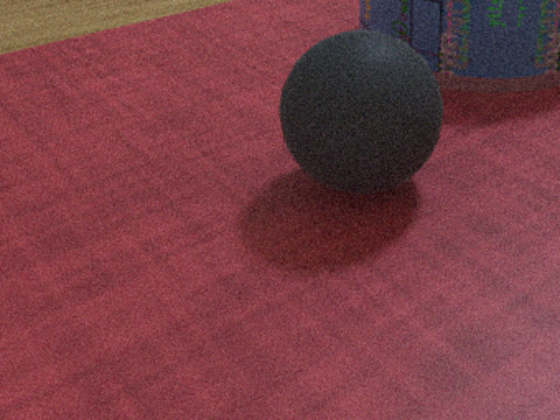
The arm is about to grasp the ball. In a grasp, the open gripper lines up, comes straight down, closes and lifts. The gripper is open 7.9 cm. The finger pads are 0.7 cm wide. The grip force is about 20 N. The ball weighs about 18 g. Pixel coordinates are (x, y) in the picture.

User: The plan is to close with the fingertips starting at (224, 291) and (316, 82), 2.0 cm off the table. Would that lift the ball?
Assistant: No.
